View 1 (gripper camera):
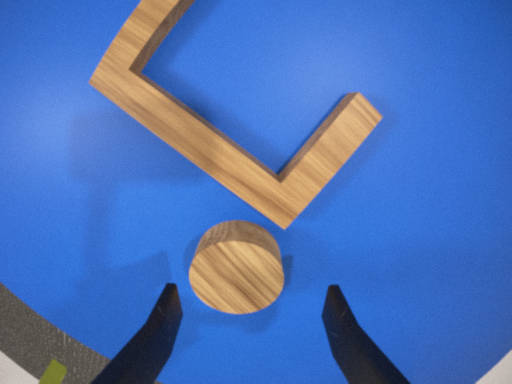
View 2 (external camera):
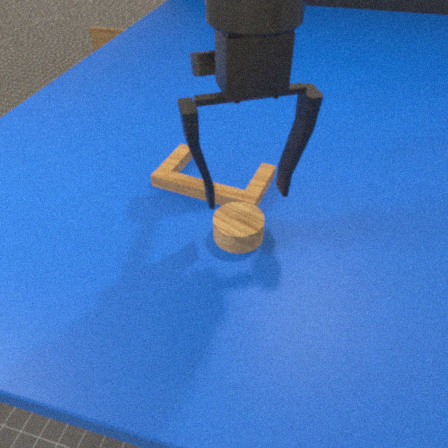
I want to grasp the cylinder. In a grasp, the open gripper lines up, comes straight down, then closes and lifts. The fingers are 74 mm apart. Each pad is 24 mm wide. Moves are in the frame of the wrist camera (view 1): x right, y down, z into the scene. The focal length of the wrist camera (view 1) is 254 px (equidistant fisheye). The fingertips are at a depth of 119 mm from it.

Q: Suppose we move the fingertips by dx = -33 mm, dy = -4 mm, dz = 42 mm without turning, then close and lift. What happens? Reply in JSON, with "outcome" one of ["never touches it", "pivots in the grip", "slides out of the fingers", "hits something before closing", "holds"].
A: {"outcome": "hits something before closing"}
